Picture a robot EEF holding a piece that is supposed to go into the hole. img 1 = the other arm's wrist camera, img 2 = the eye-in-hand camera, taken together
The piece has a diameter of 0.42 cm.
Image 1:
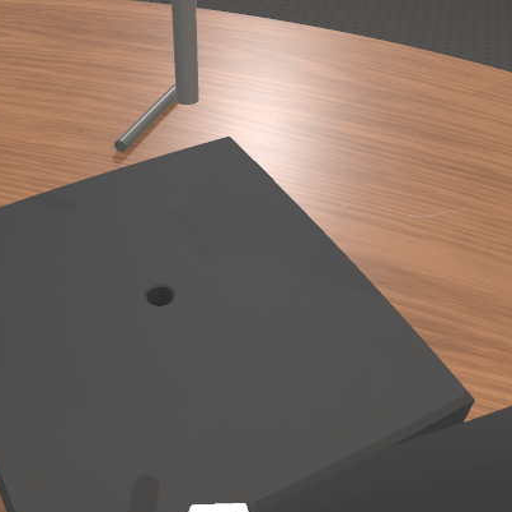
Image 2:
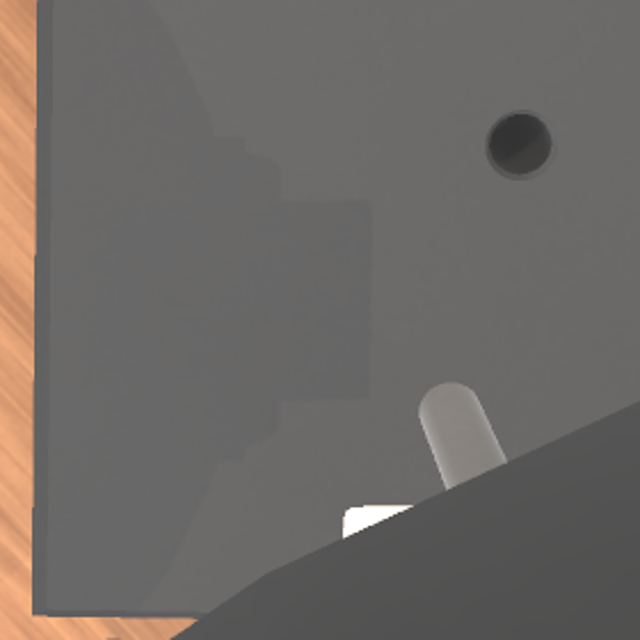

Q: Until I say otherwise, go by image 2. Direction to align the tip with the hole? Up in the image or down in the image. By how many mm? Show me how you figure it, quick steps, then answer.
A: Tip at [449, 411], hole at [521, 145]
Gap along the axis ≈ 36.5 mm
Pushed straight in, it lands at [377, 258]
Its miss has a component of 113.4 px down in the image
Scale that way ≈ 11.01 px/mm
Offset = 113.4 / 11.01 = 10.3 mm
Answer: 10.3 mm up

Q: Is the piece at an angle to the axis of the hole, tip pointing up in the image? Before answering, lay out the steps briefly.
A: Tip at [449, 411]
10 mm back along its center line: [476, 475]
If it were straight, that would be at [477, 469]
The difference has a component of 6.3 px down in the image
At about 14.72 px/mm, that's 6.3 / 14.72 = 0.4 mm
Its rear end leans asin(0.4 / 10) = 2° that way, so its tip points up in the image
Answer: Yes

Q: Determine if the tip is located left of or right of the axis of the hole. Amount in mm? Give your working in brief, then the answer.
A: Tip at [449, 411], hole at [521, 145]
Gap along the axis ≈ 36.5 mm
Pushed straight in, it lands at [377, 258]
Its miss has a component of 140.5 px left
Scale that way ≈ 11.36 px/mm
Offset = 140.5 / 11.36 = 12.4 mm
Answer: 12.4 mm left
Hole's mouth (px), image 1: [159, 294]
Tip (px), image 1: [187, 99]
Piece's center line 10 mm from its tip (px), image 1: [185, 50]
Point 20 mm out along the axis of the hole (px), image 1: [155, 218]
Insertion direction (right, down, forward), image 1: [0.03, 0.64, 0.77]
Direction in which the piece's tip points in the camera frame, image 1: [0.05, 0.67, 0.74]
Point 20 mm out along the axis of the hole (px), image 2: [577, 204]
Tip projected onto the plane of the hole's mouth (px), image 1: [189, 245]

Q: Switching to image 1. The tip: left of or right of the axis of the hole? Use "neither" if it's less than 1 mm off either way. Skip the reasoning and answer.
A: Right

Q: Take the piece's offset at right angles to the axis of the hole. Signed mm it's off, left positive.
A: -6.6 mm
